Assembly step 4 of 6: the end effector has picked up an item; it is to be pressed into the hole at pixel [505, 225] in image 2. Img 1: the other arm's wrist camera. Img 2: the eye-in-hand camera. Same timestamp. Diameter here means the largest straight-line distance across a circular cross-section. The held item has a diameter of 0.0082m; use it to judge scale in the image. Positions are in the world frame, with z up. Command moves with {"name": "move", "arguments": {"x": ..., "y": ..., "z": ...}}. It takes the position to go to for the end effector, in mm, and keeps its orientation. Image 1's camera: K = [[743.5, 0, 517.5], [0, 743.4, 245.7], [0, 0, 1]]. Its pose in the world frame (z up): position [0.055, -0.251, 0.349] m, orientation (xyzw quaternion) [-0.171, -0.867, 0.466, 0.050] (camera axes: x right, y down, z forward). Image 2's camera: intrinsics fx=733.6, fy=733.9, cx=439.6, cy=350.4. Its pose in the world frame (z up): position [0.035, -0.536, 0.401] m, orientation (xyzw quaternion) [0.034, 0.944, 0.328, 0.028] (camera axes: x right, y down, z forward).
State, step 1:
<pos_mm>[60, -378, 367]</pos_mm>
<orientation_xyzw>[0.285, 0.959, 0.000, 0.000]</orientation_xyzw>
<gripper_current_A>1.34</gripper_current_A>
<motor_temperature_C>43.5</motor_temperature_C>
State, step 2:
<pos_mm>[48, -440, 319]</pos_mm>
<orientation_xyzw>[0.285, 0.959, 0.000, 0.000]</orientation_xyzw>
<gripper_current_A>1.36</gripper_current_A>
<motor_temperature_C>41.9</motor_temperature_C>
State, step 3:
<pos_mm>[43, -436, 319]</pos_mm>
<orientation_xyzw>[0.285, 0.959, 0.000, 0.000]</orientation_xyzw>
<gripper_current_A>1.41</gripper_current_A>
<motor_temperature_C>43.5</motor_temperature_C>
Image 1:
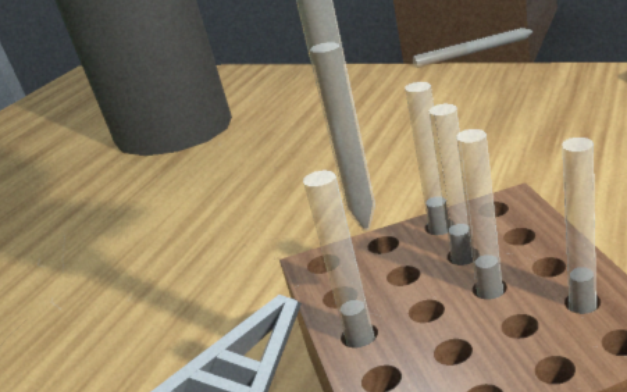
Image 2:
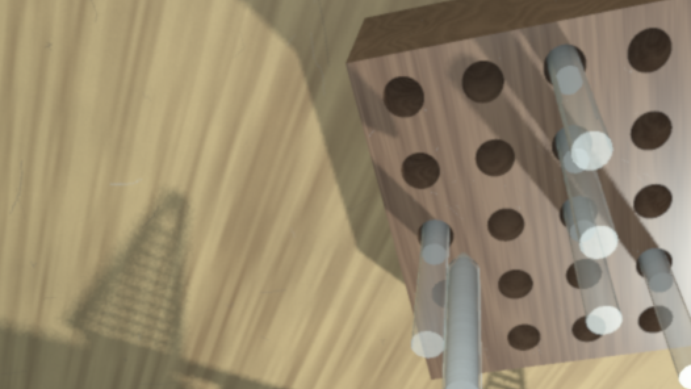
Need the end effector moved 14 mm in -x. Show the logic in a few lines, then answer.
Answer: Now at [43, -436, 319]
Move by [-14, 0, 0]
x: 43 - 14 = 29
y: -436 + 0 = -436
z: 319 + 0 = 319
Final answer: {"name": "move", "arguments": {"x": 29, "y": -436, "z": 319}}
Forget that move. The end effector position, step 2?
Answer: [48, -440, 319]
